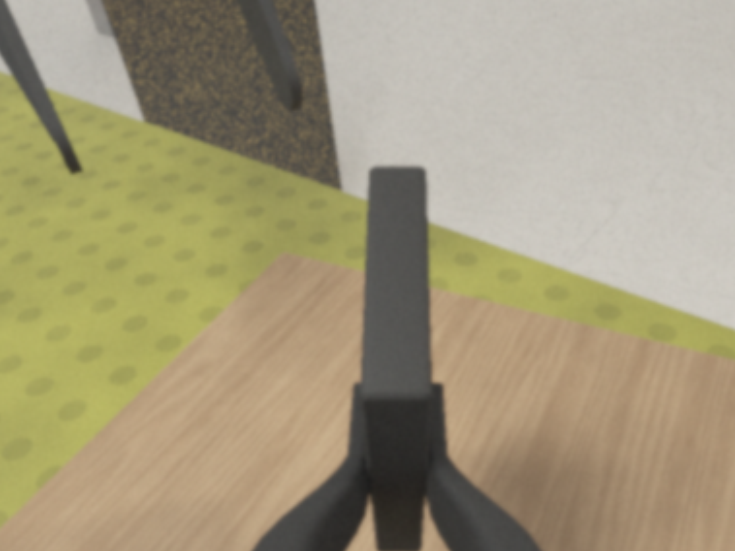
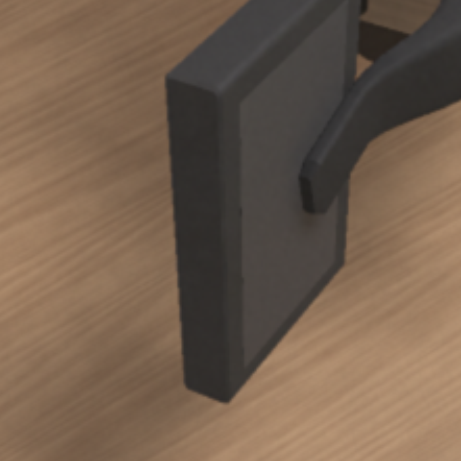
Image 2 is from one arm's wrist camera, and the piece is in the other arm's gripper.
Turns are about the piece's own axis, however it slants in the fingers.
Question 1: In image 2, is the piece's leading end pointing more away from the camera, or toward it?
toward

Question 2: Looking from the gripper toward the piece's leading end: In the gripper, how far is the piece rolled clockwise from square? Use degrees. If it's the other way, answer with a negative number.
0

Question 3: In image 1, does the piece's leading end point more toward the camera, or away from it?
away
